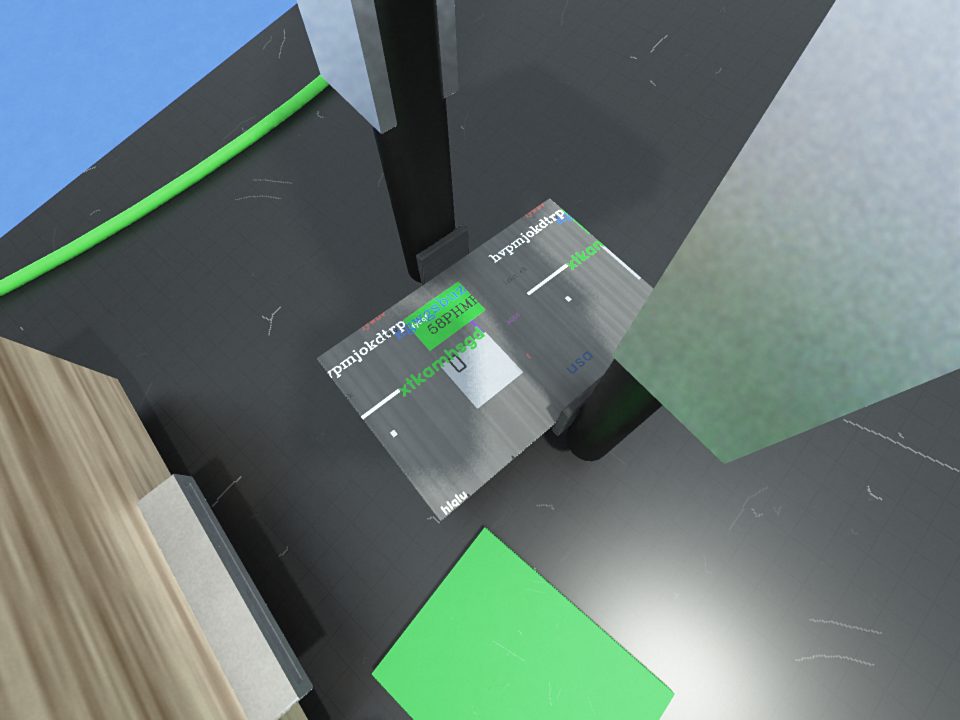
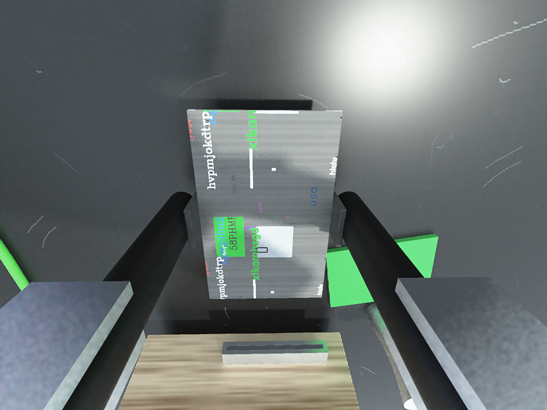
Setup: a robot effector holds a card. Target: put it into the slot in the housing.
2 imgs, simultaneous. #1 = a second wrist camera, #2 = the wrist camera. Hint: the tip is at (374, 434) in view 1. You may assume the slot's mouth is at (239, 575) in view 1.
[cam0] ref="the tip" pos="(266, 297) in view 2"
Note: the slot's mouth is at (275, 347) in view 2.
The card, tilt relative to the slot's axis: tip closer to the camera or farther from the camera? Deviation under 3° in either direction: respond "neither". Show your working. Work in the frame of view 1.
If it were straight, the card would be seen about 83° from end-on
It's seen about 89° from end-on
Its rear end leans 89 - 83 = 6° farther from the camera, so its tip points closer to the camera
=> closer
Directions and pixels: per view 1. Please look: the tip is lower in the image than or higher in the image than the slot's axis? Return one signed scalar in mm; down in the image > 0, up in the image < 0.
-5.7
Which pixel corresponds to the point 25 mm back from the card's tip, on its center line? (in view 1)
(452, 375)
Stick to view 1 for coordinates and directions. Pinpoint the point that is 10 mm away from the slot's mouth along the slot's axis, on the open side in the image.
(274, 546)
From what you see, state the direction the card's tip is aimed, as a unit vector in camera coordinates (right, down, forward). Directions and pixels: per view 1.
[-0.77, 0.59, -0.26]
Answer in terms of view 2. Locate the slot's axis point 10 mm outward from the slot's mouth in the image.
(275, 336)
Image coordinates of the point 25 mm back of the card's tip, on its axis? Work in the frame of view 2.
(265, 255)
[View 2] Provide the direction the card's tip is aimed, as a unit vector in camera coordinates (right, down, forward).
[-0.01, 0.91, 0.42]
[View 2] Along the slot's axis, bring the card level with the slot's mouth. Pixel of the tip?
(265, 350)
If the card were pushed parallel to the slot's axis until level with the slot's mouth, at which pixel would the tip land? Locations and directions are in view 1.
(224, 556)
